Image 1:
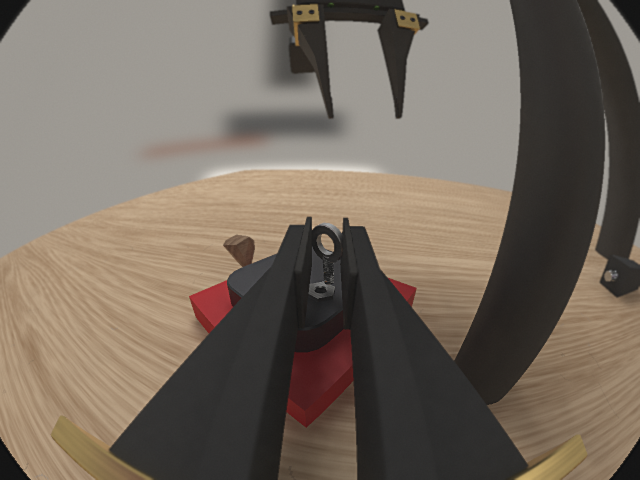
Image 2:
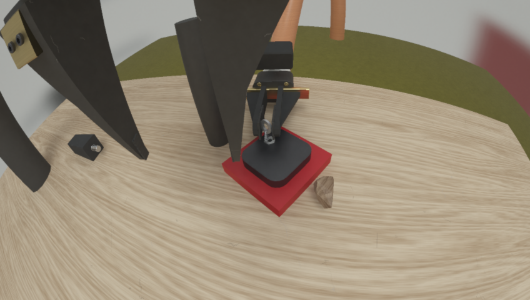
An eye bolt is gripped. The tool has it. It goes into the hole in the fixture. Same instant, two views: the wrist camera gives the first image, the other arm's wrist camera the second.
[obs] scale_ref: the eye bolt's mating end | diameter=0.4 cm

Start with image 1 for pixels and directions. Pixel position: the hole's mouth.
(320, 289)

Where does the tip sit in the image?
(328, 282)

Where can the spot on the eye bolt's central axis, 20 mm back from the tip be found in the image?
(326, 234)

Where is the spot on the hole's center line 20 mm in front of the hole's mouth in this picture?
(321, 240)

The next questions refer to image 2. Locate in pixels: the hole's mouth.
(269, 140)

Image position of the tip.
(266, 139)

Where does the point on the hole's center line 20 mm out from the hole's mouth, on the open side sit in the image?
(268, 124)

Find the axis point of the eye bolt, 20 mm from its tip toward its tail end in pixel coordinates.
(266, 123)

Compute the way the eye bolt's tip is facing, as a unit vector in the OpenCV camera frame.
[0.01, 0.72, 0.69]

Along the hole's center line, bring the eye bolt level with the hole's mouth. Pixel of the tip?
(266, 141)

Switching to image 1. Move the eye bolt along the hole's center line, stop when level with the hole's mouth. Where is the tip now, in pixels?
(328, 287)

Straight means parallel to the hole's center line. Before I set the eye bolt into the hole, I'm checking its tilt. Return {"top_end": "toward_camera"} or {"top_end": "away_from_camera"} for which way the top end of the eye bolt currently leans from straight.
{"top_end": "toward_camera"}

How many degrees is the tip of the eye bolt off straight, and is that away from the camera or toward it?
3°, away from the camera

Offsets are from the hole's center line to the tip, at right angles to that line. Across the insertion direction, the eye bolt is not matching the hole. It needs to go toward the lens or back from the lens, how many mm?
Toward the lens, 1.9 mm.

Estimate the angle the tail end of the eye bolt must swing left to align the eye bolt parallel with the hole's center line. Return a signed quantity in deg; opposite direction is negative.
-4

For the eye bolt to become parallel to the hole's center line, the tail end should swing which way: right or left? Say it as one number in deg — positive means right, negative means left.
4
